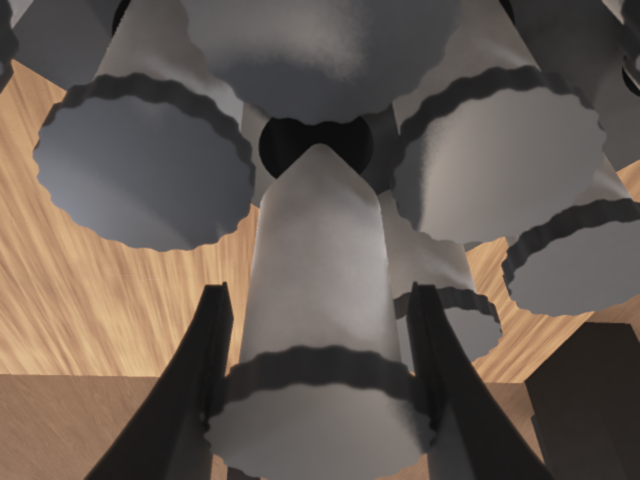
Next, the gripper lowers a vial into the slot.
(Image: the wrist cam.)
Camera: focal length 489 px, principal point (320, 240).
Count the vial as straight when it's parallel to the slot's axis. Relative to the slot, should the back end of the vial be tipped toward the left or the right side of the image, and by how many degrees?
Toward the right side, 2 degrees
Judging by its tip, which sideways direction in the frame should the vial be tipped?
Left
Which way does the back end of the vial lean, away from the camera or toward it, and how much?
Toward the camera, 7 degrees.
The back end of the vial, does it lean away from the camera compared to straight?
No
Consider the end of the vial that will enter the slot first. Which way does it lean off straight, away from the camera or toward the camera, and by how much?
Away from the camera, 7°
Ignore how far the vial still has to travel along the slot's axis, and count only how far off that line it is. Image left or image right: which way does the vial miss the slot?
Image right
